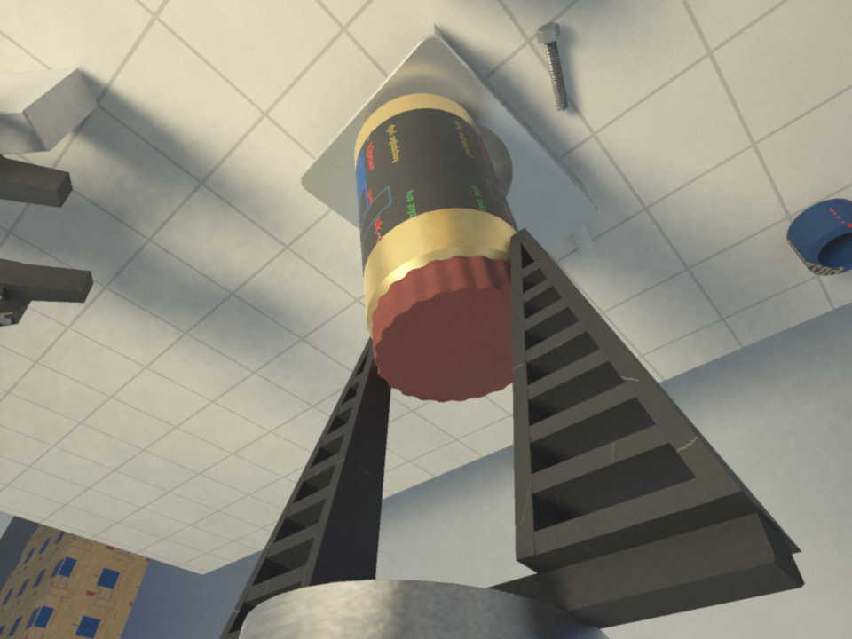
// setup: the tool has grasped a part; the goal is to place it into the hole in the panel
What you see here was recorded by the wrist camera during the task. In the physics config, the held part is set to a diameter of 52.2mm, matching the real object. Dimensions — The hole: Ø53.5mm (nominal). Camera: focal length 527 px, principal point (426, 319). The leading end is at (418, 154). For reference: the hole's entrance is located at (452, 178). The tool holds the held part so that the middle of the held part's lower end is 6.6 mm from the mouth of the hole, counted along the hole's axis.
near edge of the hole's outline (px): (453, 119)
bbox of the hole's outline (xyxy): [391, 119, 513, 227]
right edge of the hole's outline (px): (512, 178)
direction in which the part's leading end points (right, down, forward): [-0.13, -0.73, 0.67]
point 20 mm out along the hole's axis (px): (452, 203)
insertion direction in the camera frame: [0.02, -0.71, 0.70]
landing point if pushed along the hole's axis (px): (418, 146)
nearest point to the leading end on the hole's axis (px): (452, 186)

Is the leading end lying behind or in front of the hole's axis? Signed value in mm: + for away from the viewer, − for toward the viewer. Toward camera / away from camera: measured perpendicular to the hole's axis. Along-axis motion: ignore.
-14.9

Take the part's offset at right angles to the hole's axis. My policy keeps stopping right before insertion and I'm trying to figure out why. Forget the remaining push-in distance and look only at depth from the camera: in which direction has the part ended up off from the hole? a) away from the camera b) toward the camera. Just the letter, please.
b

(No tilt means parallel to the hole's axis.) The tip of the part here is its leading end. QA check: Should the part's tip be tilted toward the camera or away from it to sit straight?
The tip should be tilted 2° away from the camera.

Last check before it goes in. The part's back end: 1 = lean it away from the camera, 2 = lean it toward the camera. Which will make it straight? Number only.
2

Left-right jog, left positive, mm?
-14.5 mm

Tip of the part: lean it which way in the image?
Right
